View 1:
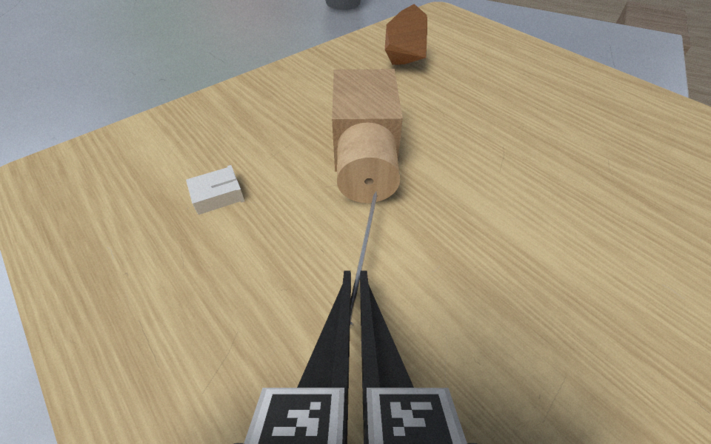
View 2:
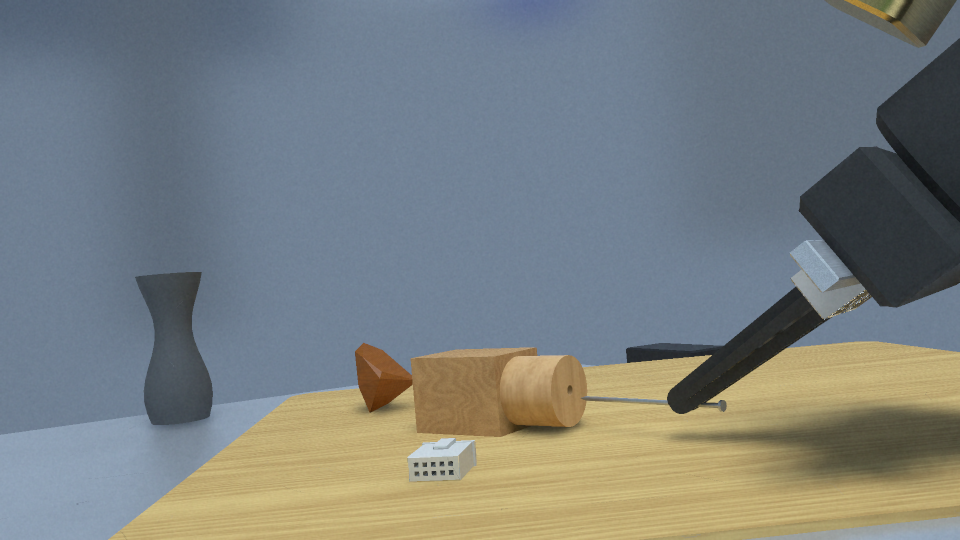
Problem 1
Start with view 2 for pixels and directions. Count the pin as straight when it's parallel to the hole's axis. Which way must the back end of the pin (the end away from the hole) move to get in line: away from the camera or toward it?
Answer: Away from the camera
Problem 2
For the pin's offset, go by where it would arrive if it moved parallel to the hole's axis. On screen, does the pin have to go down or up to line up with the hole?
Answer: Up
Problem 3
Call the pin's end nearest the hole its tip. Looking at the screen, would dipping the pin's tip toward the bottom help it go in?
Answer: Yes
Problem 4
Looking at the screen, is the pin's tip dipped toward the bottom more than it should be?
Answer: No
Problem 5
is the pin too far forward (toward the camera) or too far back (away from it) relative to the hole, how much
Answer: too far back, 3.9 mm
